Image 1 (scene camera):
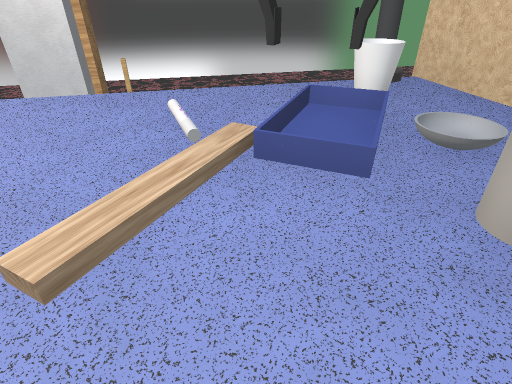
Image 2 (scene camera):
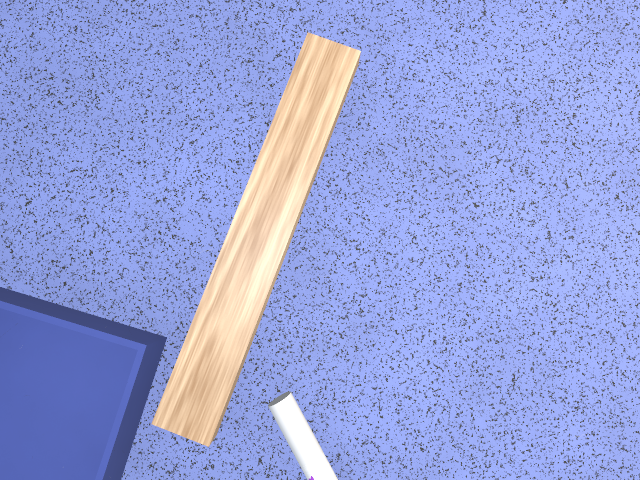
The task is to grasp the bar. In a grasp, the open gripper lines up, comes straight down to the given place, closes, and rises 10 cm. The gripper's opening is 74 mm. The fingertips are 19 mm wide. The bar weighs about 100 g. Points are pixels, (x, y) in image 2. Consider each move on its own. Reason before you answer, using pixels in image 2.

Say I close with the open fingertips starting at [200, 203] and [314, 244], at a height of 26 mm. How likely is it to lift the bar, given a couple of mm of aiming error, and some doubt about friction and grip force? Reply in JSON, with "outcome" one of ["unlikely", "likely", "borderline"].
Way in: clear.
Between the pads: nothing. They close 9 mm short of it.
Answer: {"outcome": "unlikely"}

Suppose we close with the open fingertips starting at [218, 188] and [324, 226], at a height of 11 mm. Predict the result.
Way in: clear.
The fingers overlap it by 7 mm from their tips.
Width at the pads: 37 mm
Once gripped, the pads press on it head-on.
Weight: about 100 g
Center of mass: [262, 230], 16 mm horizontally from the middle of where it's gripped
The pads can hold that.
Answer: It's held firmly, and lifts cleanly.

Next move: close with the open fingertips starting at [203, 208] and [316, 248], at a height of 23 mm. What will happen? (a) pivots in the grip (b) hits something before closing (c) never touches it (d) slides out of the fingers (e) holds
Way in: clear.
Between the pads: nothing. They close 6 mm short of it.
Answer: c

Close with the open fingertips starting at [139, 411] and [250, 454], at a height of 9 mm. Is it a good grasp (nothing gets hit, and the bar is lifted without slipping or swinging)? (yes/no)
Way in: a finger hits the tray at [114, 439].
Answer: no
